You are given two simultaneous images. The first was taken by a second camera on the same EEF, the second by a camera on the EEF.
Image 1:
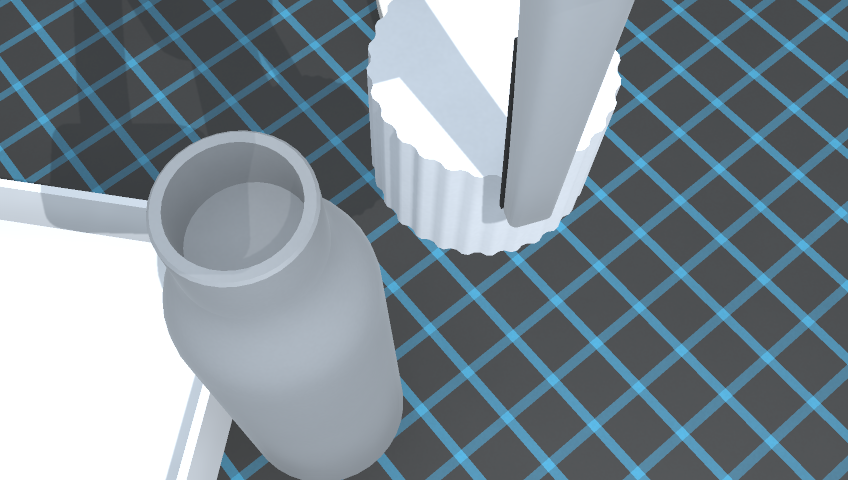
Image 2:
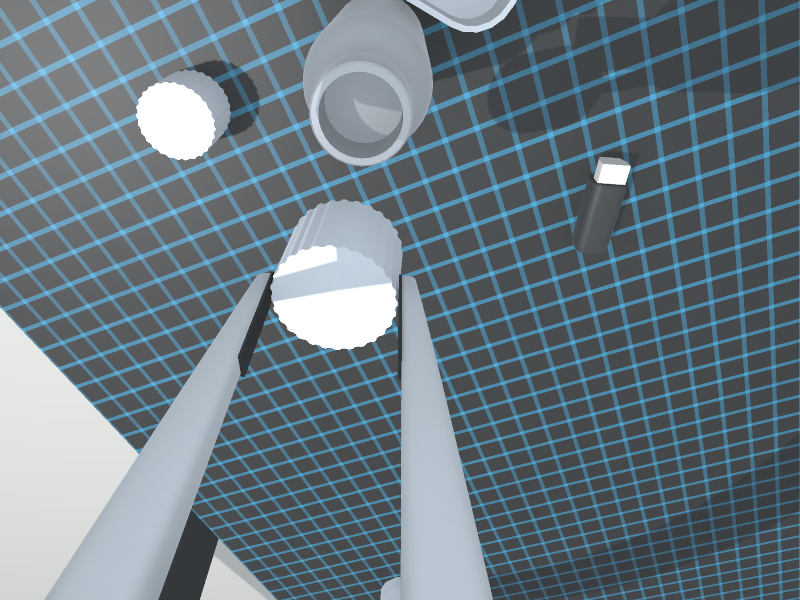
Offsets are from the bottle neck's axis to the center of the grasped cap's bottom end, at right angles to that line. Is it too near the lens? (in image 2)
No
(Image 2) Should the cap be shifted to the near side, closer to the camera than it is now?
Yes
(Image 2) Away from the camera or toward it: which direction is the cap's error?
Away from the camera.
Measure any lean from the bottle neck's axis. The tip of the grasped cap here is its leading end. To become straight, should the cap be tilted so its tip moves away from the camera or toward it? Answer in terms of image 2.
It should be tilted so its tip moves away from the camera.
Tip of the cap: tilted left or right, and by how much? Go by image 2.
Right by 2°
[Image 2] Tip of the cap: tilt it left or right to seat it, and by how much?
Left by 2°
